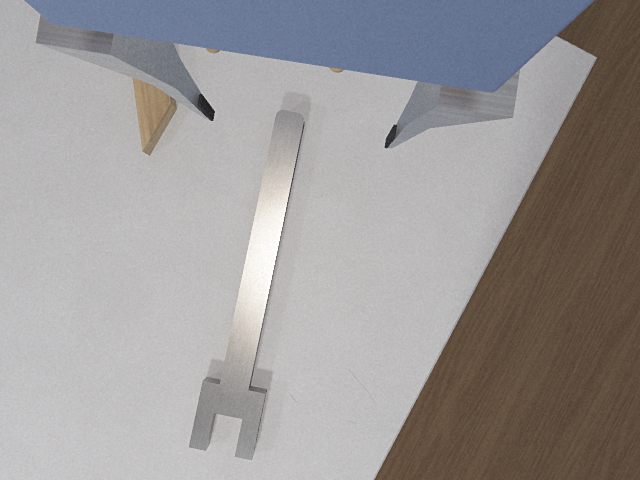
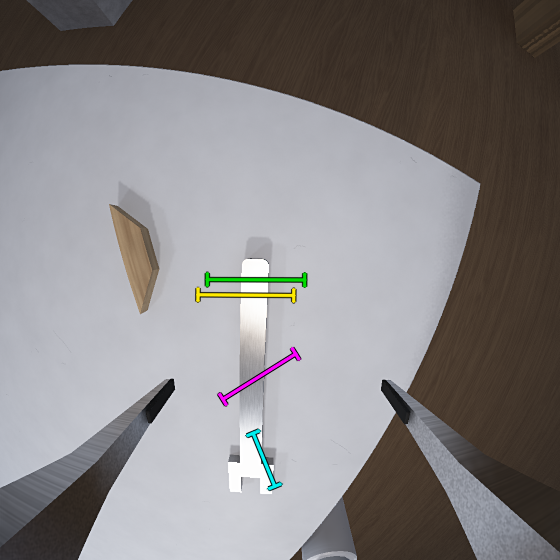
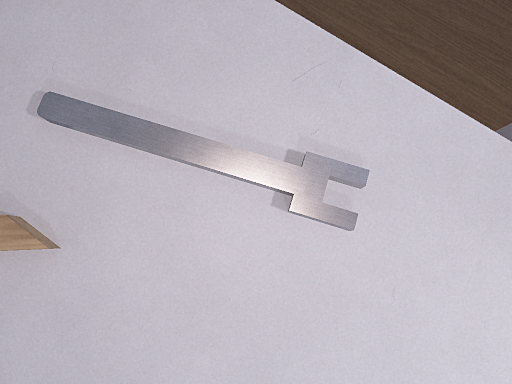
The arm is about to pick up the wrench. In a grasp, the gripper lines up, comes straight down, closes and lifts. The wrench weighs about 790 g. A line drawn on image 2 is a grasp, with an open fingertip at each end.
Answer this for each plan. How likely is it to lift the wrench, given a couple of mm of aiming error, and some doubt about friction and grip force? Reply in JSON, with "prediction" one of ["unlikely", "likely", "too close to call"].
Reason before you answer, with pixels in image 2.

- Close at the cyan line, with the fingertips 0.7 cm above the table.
Open fingertips: (253, 433) and (274, 486)
Way in: a finger hits the wrench at (254, 436).
Answer: {"prediction": "unlikely"}
